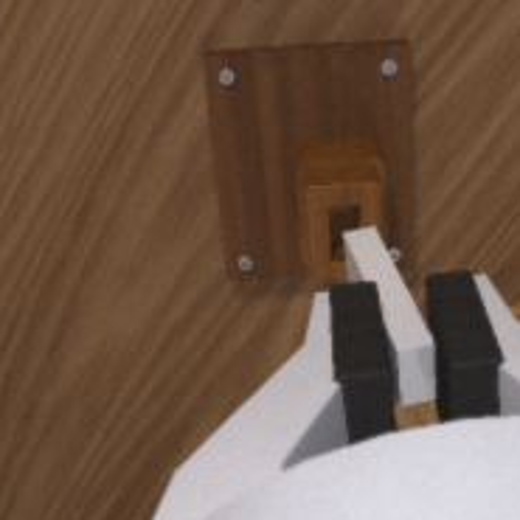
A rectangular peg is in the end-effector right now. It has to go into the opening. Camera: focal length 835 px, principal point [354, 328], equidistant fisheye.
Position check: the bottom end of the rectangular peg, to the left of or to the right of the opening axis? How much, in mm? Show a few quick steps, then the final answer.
Leading end at [361, 255], opening at [344, 233]
Gap along the axis ≈ 12.2 mm
Pushed straight in, it lands at [358, 232]
Its miss has a component of 13.2 px to the right
Scale that way ≈ 4.42 px/mm
Offset = 13.2 / 4.42 = 3.0 mm
Final answer: Right, 3.0 mm
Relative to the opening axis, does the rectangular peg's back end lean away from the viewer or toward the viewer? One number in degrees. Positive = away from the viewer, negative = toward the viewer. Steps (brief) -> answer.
Leading end at [361, 255]
30 mm back along its center line: [401, 342]
If it were straight, that would be at [370, 325]
The difference has a component of 22.6 px away from the viewer
At about 4.67 px/mm, that's 22.6 / 4.67 = 4.8 mm
Its back end leans asin(4.8 / 30) = 9° that way, so its leading end points toward the viewer
Final answer: +9
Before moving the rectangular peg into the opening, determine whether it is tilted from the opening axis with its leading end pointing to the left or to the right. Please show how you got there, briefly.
Leading end at [361, 255]
30 mm back along its center line: [401, 342]
If it were straight, that would be at [370, 325]
The difference has a component of 30.2 px to the right
At about 5.44 px/mm, that's 30.2 / 5.44 = 5.6 mm
Its back end leans asin(5.6 / 30) = 11° that way, so its leading end points to the left
Final answer: Left
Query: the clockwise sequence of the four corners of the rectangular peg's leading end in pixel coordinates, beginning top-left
[342, 232], [374, 226], [378, 277], [348, 284]
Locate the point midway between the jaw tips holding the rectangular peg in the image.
[405, 339]
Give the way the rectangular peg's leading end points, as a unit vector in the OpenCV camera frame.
[-0.25, -0.60, 0.76]
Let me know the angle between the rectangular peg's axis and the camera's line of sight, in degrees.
36°
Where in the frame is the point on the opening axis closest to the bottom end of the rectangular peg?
[347, 256]
